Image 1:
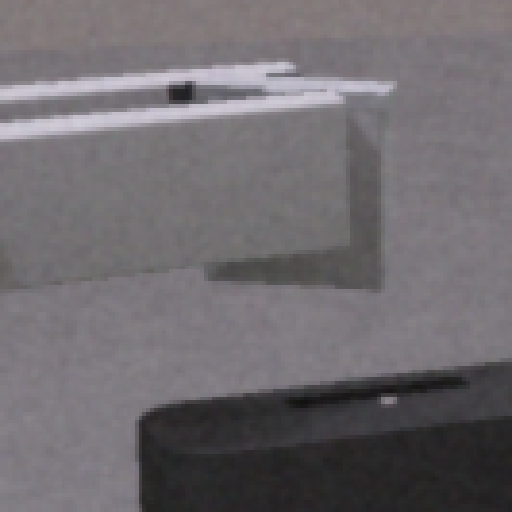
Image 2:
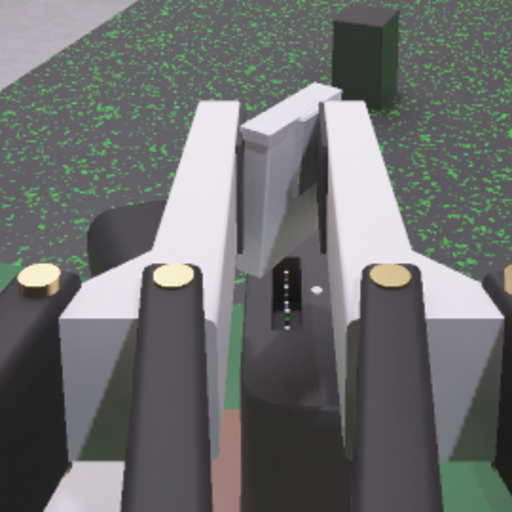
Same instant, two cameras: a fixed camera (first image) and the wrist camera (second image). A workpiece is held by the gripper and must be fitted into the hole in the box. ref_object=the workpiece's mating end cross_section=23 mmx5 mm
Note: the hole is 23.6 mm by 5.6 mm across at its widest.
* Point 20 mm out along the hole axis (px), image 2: x=286, y=195
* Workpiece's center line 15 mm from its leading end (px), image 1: x=296, y=166
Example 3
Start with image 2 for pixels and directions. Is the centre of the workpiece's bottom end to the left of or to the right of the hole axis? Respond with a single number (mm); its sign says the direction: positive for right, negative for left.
-0.6
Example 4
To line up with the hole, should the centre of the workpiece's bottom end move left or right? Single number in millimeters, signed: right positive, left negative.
0.6
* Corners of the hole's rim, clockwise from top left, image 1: x=280, y=398, x=459, y=375, x=472, y=385, x=292, y=409
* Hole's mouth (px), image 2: x=286, y=291
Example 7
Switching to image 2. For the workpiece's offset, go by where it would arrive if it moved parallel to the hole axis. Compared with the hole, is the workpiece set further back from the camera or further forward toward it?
Further forward
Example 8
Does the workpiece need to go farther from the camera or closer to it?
Farther from the camera, by 9.6 mm.
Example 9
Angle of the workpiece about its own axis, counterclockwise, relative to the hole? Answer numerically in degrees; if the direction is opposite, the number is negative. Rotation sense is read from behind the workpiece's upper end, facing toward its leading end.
-31
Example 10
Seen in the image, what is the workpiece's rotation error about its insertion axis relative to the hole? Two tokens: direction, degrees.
clockwise 31
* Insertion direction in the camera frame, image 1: [0.01, 0.99, 0.14]
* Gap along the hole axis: 15.7 mm
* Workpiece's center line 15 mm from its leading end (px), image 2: x=289, y=166
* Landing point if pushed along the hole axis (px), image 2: x=283, y=323
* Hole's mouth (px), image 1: x=376, y=392
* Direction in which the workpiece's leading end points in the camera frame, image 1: [-0.03, 0.98, 0.19]
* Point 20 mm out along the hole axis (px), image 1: x=371, y=239
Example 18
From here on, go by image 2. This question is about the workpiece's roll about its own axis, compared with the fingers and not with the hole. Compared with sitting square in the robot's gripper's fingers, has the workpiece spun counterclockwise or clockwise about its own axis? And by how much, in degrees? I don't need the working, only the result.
31° clockwise
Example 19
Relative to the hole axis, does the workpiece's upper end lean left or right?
Right
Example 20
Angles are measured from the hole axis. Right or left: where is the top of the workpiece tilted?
right
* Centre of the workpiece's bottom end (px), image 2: x=283, y=244
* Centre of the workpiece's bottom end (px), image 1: x=297, y=280
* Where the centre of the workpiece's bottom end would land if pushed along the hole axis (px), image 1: x=302, y=400
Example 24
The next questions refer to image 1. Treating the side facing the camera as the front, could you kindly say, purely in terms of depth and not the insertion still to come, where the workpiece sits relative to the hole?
In front of it
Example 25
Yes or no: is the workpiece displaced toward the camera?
Yes
